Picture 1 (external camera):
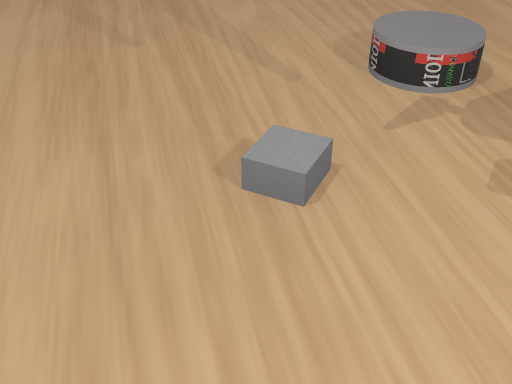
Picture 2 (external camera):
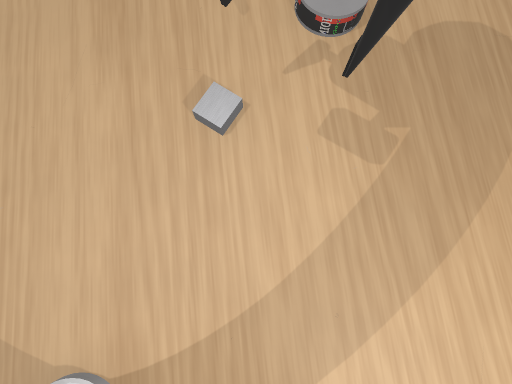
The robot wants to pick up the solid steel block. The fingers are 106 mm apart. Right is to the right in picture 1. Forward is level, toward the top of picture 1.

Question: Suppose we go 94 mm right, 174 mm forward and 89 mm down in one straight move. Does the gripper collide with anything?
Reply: No
